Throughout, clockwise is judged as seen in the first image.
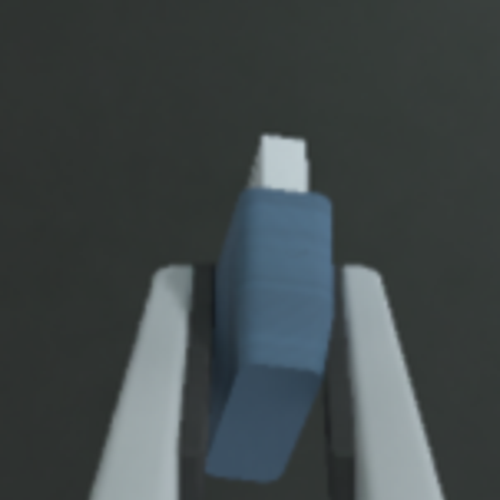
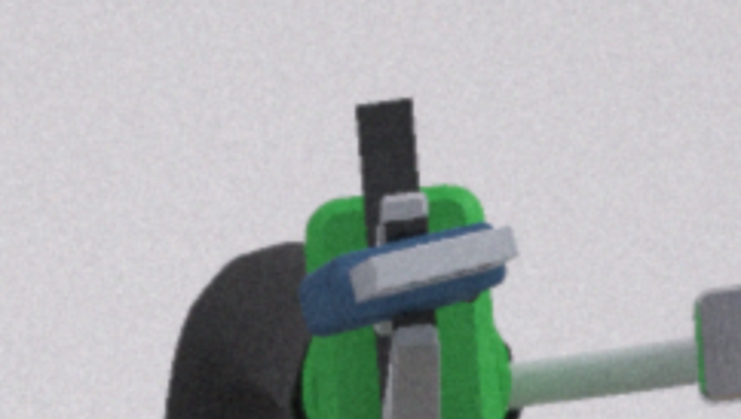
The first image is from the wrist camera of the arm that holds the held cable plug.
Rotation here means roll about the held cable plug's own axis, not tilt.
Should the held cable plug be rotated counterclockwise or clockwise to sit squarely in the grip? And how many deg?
11 degrees counterclockwise
